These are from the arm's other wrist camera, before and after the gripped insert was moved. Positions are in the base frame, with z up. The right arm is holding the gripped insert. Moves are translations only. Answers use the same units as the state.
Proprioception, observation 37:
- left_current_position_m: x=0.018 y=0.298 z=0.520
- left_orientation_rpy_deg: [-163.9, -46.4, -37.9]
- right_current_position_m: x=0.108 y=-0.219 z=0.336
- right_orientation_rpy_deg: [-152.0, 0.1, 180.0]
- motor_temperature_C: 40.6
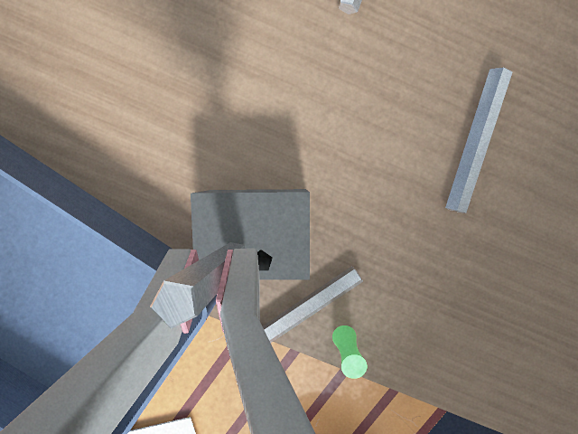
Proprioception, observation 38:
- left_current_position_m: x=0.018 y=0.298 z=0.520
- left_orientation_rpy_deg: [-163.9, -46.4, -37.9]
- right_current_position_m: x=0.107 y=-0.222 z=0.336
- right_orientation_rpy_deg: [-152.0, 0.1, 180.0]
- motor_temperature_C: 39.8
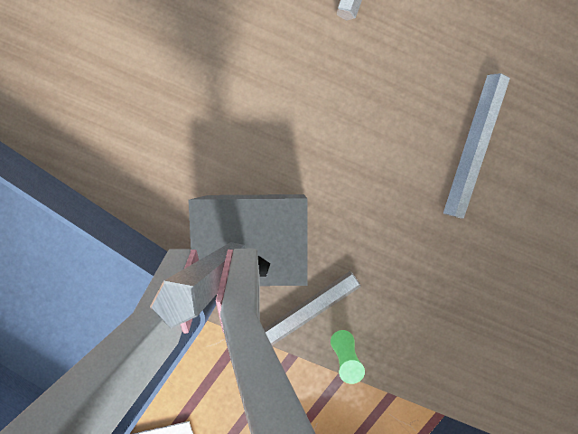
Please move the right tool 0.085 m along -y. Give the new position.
x=0.107 y=-0.307 z=0.336
